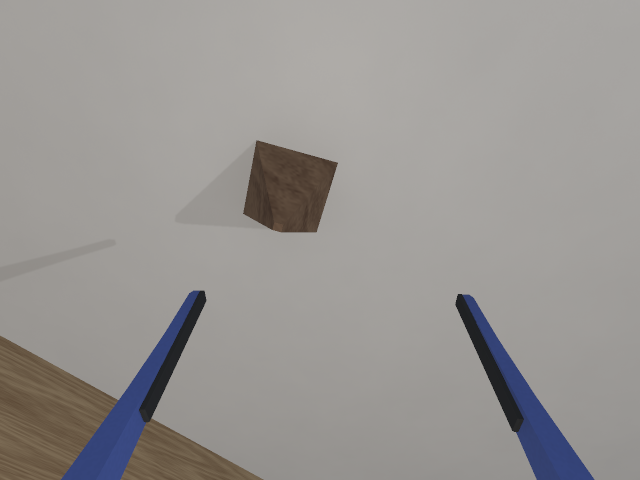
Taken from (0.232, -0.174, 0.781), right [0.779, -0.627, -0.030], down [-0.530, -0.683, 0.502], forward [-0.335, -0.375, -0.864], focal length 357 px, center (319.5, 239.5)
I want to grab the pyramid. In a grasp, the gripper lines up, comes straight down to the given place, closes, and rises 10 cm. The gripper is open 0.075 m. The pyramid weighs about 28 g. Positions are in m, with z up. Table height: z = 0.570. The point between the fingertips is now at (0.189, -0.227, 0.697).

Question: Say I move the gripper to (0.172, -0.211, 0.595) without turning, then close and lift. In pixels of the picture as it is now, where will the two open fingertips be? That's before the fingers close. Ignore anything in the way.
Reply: (219, 174) and (356, 175)

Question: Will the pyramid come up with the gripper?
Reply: No
